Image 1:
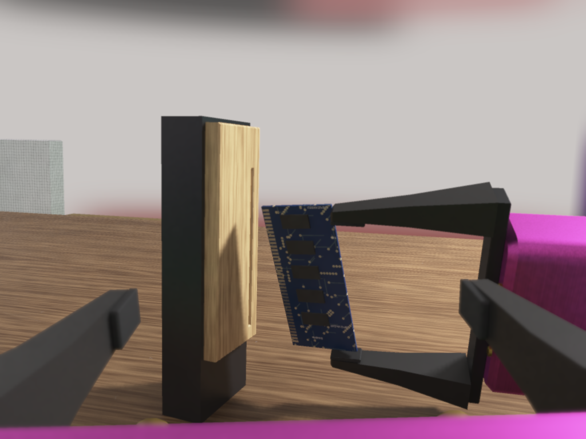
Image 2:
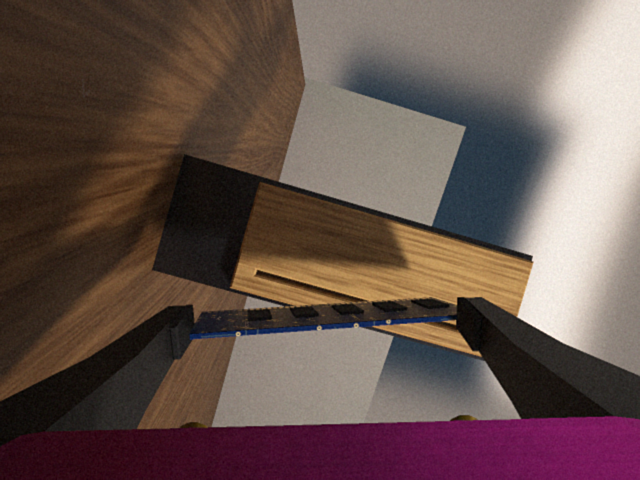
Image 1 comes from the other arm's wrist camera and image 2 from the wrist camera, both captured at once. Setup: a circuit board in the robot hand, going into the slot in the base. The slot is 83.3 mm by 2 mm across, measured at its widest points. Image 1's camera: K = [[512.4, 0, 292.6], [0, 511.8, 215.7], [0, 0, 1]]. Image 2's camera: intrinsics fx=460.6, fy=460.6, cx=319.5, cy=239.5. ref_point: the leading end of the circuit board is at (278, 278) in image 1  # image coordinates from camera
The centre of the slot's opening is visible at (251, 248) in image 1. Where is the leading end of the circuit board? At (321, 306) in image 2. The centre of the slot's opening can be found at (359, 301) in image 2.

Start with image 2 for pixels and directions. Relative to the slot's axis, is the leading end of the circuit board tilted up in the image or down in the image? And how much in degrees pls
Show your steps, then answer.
Leading end at (321, 306)
30 mm back along its center line: (338, 321)
If it were straight, that would be at (327, 325)
The difference has a component of 3.9 px up in the image
At about 3.4 px/mm, that's 3.9 / 3.4 = 1.1 mm
Its tail end leans asin(1.1 / 30) = 2° that way, so its leading end points down in the image
Answer: 2° down
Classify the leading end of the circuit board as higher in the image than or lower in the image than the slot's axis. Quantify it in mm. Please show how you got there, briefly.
Leading end at (321, 306), slot at (359, 301)
Gap along the axis ≈ 14.4 mm
Pushed straight in, it lands at (319, 299)
Its miss has a component of 2.0 px up in the image
Scale that way ≈ 2.56 px/mm
Offset = 2.0 / 2.56 = 0.8 mm
Answer: 0.8 mm higher
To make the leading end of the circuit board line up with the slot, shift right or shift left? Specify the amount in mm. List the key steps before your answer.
Leading end at (321, 306), slot at (359, 301)
Gap along the axis ≈ 14.4 mm
Pushed straight in, it lands at (319, 299)
Its miss has a component of 40.5 px left
Scale that way ≈ 2.56 px/mm
Offset = 40.5 / 2.56 = 15.8 mm
Answer: 15.8 mm right
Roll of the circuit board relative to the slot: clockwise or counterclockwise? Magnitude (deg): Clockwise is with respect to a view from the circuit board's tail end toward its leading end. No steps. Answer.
18° counterclockwise
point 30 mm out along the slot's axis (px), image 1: (304, 254)
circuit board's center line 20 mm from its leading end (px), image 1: (313, 280)
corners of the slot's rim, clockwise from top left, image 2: (260, 270), (457, 325), (455, 330), (259, 275)
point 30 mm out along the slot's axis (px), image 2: (372, 316)
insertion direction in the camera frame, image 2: [-0.06, -0.04, 1.00]
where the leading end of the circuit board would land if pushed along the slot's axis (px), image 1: (253, 275)
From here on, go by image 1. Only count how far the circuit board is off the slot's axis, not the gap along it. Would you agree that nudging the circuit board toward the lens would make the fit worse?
No
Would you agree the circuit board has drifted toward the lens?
No
